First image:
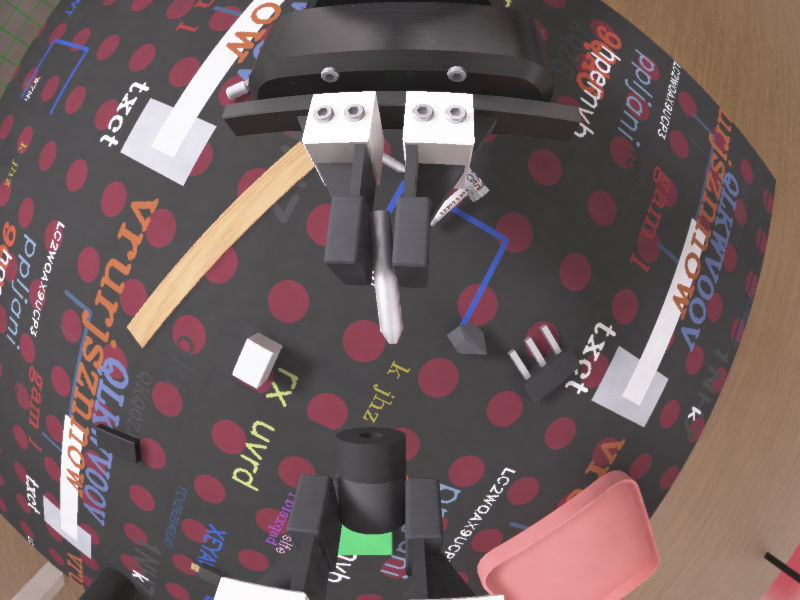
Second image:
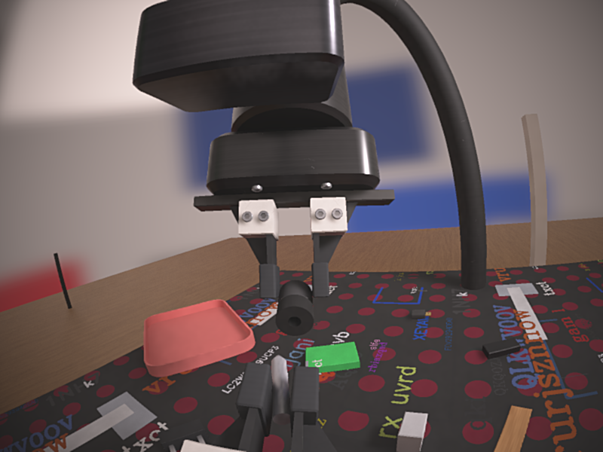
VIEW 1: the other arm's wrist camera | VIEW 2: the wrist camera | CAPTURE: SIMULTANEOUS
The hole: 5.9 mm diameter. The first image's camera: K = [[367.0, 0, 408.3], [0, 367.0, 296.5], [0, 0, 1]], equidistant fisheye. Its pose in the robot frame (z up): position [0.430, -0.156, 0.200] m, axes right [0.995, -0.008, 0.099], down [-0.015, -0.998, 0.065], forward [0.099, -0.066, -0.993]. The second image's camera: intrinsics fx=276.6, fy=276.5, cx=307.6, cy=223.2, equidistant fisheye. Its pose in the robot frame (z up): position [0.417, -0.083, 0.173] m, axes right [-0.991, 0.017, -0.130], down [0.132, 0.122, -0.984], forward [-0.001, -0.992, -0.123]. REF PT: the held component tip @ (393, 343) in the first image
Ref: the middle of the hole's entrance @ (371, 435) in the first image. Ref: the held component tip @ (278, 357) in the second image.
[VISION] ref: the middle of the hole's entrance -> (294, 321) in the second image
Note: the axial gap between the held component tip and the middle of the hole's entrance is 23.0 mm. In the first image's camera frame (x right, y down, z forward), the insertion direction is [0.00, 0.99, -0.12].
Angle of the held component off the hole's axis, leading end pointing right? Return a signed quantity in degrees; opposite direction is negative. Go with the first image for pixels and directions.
7
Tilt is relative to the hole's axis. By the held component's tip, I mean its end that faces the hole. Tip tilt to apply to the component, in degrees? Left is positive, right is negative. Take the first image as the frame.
+7°
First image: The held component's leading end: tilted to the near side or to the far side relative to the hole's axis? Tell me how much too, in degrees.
8 deg to the far side
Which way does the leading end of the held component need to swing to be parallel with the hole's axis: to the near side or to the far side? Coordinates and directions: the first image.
near side
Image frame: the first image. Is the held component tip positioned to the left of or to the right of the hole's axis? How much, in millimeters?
6 mm right
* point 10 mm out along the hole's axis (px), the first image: (370, 395)
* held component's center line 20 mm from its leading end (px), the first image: (383, 260)
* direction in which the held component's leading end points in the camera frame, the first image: [0.11, 0.99, 0.02]
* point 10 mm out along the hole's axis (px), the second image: (293, 336)
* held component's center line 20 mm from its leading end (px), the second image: (280, 392)
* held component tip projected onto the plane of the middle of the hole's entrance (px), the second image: (282, 321)
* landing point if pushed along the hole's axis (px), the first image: (393, 435)
